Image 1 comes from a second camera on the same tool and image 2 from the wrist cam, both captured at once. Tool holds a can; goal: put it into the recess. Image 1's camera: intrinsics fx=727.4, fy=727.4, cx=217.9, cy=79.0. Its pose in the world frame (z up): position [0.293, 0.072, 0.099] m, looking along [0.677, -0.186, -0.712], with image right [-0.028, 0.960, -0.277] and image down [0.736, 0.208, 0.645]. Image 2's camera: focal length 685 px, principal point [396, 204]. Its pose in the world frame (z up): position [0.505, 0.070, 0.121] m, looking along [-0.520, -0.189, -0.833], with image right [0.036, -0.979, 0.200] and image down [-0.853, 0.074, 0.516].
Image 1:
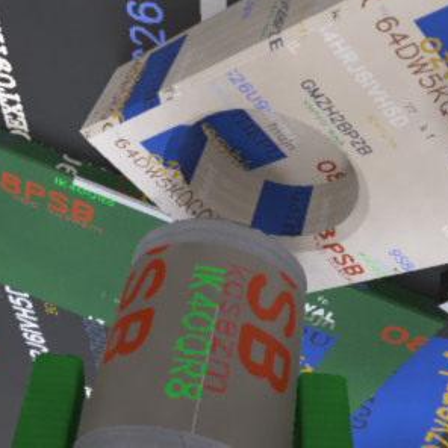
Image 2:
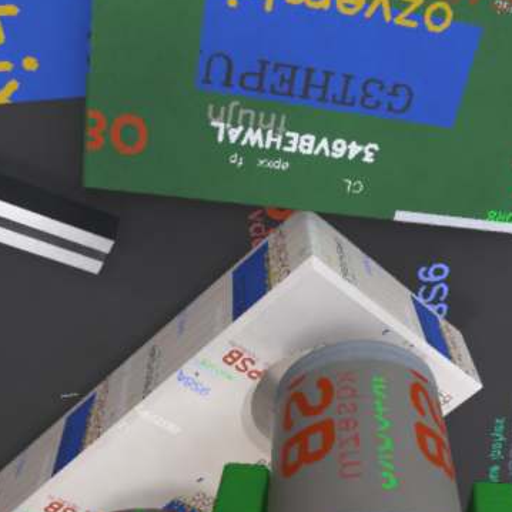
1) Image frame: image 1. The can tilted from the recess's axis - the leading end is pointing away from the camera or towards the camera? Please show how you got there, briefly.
If it were straight, the can would be seen about 58° from end-on
It's seen about 56° from end-on
Its tail end leans 58 - 56 = 2° towards the camera, so its leading end points away from the camera
Answer: away

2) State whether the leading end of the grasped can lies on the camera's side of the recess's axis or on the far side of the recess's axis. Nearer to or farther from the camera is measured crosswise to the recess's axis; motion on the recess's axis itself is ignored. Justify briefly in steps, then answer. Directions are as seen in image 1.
Image 1: leading end at [221, 266], recess at [263, 185]
Image 2: leading end at [356, 390], recess at [328, 408]
Let g be the gap along the axis, d the offset away from image 1's camera, and s the offset to the right in image 1
s ≈ -2.6 mm
In image 1 it looks 15.7 mm out along the axis: 0.78 g + 0.63 d + 0.01 s = 15.7
In image 2 it looks -2.2 mm out along the axis: 0.74 g - 0.65 d - 0.15 s = -2.2
Solving: g = 8.8 mm, d = 14.0 mm
Answer: far side

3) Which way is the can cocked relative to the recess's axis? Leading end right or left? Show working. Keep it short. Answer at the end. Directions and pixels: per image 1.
Leading end at [221, 266]
20 mm back along its center line: [199, 371]
If it were straight, that would be at [186, 370]
The difference has a component of 12.5 px right
At about 6.36 px/mm, that's 12.5 / 6.36 = 2.0 mm
Its tail end leans asin(2.0 / 20) = 6° that way, so its leading end points left
Answer: left

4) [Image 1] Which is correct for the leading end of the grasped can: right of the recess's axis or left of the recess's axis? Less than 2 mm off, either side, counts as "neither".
left
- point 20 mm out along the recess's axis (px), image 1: [232, 283]
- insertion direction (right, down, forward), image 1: [0.28, -0.64, 0.71]
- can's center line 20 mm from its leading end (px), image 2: [362, 482]
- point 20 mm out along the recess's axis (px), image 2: [341, 489]
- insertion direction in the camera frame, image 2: [-0.20, -0.52, 0.83]
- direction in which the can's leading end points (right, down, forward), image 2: [-0.10, -0.54, 0.83]
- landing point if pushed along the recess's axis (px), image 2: [350, 358]
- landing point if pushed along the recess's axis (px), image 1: [234, 226]

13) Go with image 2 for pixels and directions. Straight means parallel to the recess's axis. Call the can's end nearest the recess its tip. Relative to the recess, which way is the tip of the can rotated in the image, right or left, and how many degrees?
Right, 6 degrees
